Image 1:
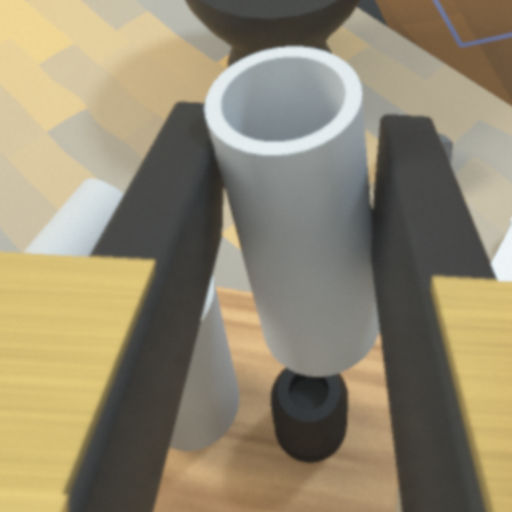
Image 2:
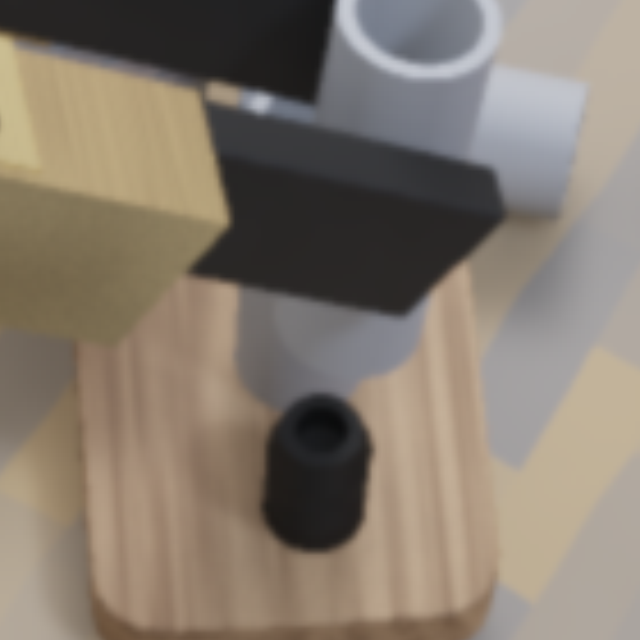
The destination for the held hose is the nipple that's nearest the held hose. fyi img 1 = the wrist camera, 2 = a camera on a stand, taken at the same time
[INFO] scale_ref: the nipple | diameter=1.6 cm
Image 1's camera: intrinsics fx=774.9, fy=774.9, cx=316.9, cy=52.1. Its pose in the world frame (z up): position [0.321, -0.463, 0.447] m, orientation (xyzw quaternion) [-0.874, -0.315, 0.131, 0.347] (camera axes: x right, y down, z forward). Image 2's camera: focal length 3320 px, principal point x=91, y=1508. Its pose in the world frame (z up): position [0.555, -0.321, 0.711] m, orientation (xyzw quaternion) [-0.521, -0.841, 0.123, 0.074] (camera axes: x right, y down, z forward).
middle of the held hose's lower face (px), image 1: x=321, y=320
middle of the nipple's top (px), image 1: x=308, y=389
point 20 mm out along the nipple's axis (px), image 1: x=306, y=347
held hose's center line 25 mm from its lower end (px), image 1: x=305, y=230
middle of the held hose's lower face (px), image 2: x=347, y=322
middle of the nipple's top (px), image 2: x=321, y=430
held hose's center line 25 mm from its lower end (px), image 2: x=380, y=185
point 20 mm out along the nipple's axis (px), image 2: x=330, y=345
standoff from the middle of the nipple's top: 28.4 mm
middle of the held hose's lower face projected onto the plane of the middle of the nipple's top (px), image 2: x=334, y=443
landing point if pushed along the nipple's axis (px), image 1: x=322, y=382
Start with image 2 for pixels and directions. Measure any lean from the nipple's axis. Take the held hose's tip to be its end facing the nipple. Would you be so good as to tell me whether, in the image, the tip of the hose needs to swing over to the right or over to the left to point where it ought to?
It needs to swing 5° over to the right.
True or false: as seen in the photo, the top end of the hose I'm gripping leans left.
False
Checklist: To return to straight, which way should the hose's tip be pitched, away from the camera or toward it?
The tip should be pitched 7° away from the camera.
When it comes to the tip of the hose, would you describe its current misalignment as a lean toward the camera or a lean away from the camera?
Toward
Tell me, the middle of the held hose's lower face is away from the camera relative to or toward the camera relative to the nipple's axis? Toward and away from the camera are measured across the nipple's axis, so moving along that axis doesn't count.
toward
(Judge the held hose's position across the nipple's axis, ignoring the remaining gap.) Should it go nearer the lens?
No
